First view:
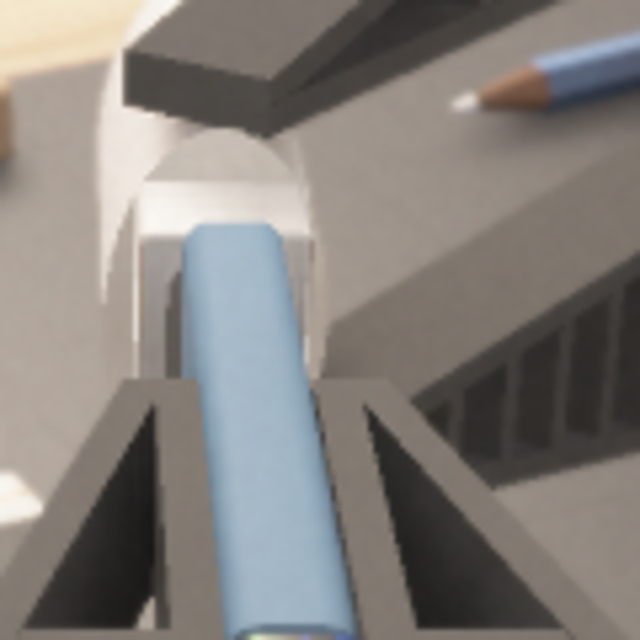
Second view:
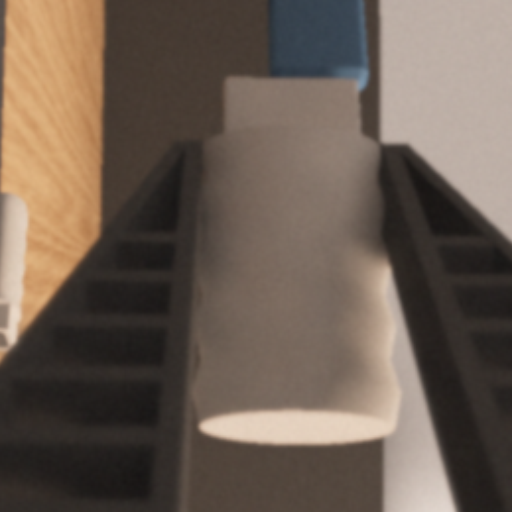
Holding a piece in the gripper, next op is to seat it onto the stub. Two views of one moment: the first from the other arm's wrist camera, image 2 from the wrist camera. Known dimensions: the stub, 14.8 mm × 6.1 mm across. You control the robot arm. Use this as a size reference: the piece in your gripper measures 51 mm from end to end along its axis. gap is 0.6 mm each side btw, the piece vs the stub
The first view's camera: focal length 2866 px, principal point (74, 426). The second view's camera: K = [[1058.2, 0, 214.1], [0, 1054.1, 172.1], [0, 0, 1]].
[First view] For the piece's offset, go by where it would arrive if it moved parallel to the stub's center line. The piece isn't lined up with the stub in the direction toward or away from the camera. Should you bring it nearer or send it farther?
Nearer
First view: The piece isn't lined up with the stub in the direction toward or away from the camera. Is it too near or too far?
Too far
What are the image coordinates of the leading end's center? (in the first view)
(222, 379)
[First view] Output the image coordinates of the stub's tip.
(229, 325)
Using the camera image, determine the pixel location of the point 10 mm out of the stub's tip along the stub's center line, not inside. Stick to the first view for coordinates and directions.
(221, 267)
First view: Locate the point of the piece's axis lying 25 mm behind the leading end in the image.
(205, 241)
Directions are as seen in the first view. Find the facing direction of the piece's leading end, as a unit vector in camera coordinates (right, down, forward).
[0.00, 0.41, -0.91]
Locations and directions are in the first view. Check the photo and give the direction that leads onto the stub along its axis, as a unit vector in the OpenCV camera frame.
[0.00, 0.41, -0.91]
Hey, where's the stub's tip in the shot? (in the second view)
(318, 86)
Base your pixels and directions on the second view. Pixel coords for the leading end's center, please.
(288, 98)
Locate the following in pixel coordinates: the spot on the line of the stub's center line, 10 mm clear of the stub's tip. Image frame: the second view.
(320, 142)
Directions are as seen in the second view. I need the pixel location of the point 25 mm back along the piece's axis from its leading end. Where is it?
(292, 247)
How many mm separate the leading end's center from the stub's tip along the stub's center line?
2 mm
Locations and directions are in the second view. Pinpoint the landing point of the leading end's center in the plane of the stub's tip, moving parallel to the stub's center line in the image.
(288, 87)
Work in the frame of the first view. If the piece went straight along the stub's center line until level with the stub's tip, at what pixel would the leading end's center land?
(223, 391)
